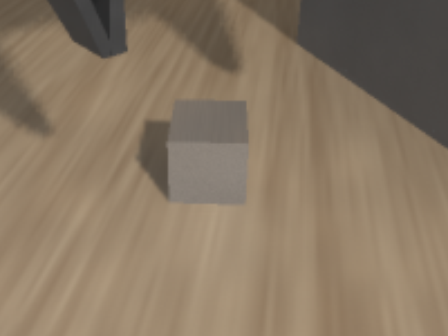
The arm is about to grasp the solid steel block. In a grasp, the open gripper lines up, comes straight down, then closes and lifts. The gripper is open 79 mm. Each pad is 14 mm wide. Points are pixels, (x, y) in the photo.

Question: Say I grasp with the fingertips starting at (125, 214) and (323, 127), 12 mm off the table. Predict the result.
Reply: It slips out as the fingers close.
